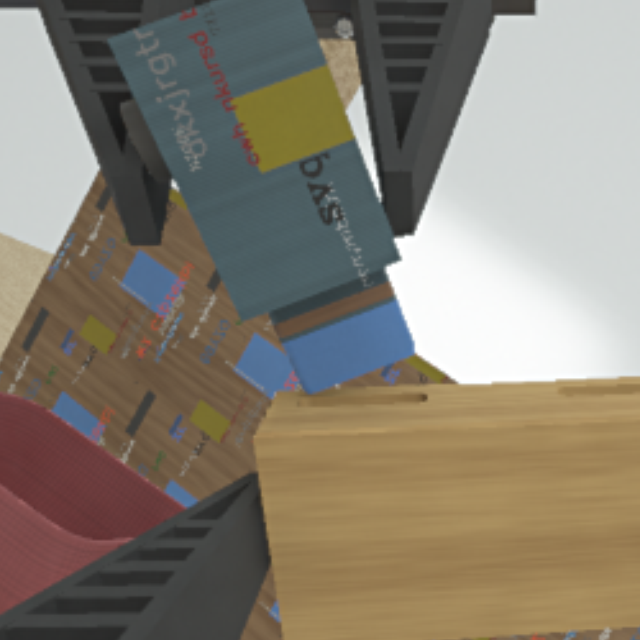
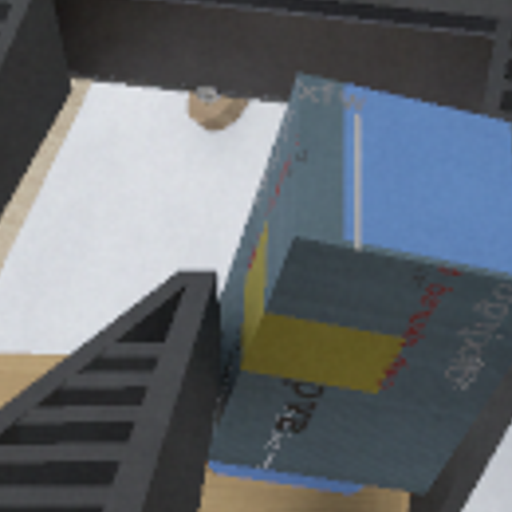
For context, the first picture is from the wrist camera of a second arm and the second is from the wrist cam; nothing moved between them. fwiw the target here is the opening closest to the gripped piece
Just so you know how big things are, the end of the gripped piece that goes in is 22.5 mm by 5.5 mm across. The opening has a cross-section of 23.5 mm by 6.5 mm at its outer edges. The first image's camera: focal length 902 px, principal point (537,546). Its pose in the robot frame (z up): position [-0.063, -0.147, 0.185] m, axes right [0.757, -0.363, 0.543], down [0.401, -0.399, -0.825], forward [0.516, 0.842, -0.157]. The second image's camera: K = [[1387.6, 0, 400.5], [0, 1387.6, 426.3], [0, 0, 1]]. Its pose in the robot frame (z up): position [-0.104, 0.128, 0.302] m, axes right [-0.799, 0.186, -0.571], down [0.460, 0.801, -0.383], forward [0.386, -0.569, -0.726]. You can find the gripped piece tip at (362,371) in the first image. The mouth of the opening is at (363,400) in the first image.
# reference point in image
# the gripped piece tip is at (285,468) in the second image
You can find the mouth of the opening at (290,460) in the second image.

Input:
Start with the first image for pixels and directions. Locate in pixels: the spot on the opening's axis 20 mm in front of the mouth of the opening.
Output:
(352,288)

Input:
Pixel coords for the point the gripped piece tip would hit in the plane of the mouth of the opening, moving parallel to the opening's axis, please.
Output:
(364,393)

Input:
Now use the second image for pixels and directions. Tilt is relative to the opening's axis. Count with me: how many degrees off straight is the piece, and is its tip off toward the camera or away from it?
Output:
4 degrees, away from the camera.

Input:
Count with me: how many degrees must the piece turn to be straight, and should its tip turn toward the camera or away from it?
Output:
4 degrees, toward the camera.

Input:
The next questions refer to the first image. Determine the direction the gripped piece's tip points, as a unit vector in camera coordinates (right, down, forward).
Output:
[0.31, 0.84, 0.44]

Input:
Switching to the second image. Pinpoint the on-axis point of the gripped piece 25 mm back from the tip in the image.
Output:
(335,367)

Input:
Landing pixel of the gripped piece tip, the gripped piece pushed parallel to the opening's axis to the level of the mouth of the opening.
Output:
(287,485)

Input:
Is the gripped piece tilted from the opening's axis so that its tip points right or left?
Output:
left

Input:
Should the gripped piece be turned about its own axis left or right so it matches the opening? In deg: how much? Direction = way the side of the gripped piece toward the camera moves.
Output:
5 deg left

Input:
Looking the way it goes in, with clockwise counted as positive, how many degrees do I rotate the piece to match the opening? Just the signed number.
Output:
+5

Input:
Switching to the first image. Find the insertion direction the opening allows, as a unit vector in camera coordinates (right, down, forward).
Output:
[0.01, 0.90, 0.43]

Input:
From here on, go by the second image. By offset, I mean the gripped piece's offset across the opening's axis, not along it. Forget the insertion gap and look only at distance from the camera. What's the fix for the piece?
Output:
Move it away from the camera.

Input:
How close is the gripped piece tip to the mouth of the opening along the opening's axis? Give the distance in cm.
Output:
0.42 cm

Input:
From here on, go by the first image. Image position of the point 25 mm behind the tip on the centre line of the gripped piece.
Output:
(304,238)

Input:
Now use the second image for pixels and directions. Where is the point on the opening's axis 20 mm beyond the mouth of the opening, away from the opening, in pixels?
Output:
(281,375)

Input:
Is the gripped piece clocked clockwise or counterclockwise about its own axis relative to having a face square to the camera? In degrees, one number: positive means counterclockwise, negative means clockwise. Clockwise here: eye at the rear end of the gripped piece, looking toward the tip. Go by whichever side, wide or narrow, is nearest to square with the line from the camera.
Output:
+21

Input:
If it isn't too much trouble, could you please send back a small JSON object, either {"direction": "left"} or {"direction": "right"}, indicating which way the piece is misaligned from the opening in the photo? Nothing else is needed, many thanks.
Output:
{"direction": "left"}

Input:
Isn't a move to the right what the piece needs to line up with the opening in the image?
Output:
Yes
